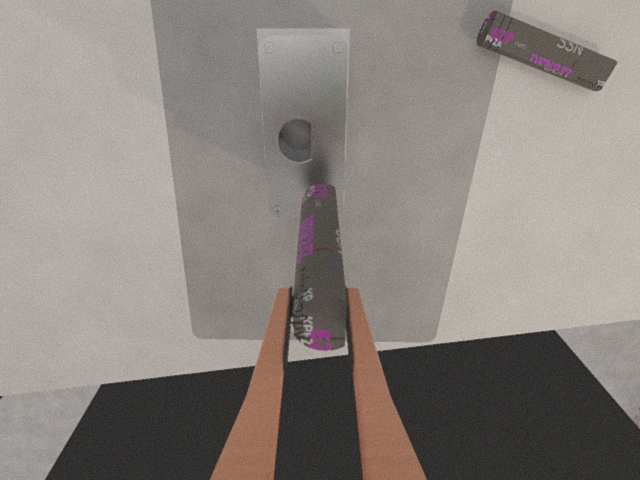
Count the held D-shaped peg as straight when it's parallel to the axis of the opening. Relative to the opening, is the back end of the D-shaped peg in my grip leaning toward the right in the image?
No
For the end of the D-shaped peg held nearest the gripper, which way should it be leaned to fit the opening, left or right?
right
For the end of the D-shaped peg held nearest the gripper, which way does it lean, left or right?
left
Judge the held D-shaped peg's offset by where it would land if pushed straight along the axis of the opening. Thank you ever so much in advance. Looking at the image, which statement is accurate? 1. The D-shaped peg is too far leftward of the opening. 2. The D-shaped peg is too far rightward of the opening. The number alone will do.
2
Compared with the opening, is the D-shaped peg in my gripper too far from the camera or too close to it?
It's too far from the camera.
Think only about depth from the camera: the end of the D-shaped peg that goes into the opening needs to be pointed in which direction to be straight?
Away from the camera
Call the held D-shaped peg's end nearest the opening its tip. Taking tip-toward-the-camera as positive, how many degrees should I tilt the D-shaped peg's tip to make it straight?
-2 degrees
